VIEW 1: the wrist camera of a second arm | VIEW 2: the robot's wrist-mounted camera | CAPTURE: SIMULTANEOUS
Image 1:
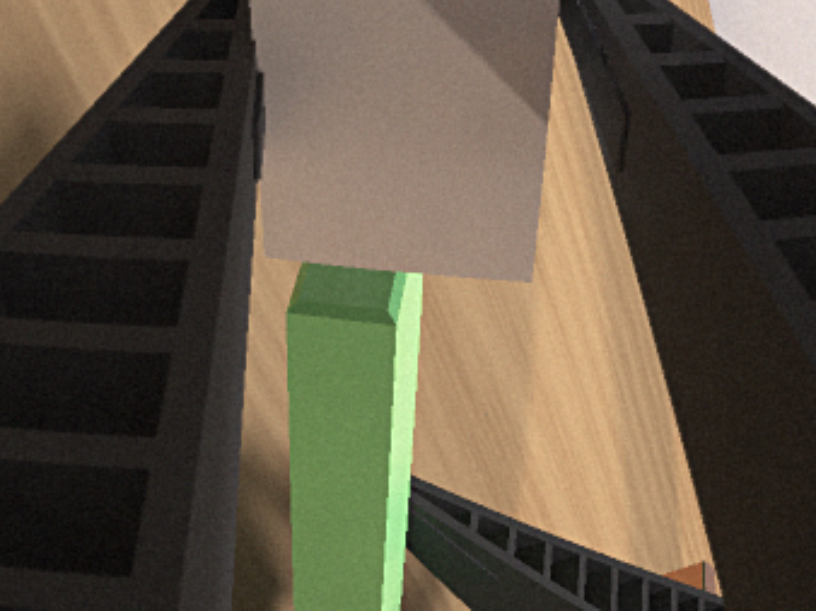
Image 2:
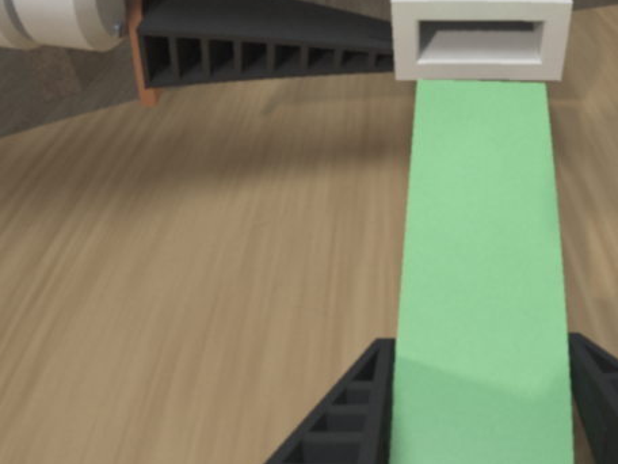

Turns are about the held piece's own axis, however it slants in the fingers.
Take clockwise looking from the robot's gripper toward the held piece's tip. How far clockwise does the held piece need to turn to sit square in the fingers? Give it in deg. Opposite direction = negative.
0
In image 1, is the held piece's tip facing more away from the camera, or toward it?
toward
